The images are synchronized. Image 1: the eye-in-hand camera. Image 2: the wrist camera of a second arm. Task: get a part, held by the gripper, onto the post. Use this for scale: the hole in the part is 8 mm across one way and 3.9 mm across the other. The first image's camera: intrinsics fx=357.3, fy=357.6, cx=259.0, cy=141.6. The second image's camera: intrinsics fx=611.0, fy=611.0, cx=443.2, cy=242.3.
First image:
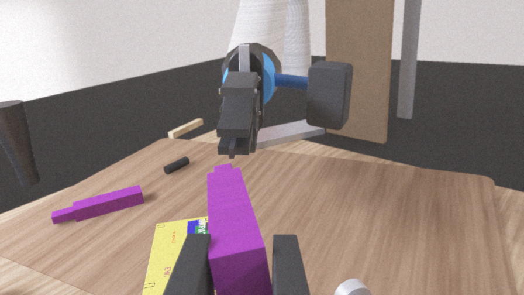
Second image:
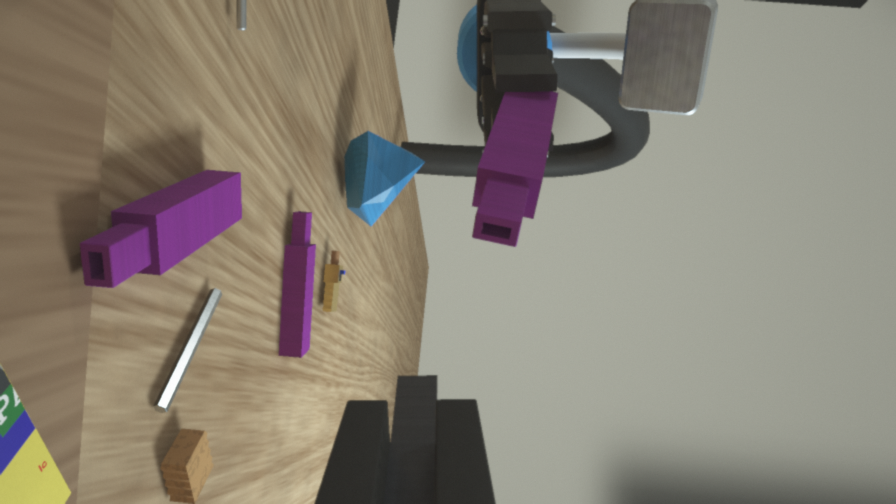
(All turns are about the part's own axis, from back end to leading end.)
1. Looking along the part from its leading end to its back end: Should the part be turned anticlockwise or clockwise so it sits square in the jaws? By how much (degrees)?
Anticlockwise, 9°
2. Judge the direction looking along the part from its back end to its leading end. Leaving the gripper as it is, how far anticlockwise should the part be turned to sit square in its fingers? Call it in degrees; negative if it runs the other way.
-9
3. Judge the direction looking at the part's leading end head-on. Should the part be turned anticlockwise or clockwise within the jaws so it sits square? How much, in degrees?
Anticlockwise, 9°
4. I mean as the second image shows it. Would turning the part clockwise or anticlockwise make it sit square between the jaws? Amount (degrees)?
Anticlockwise, 9°
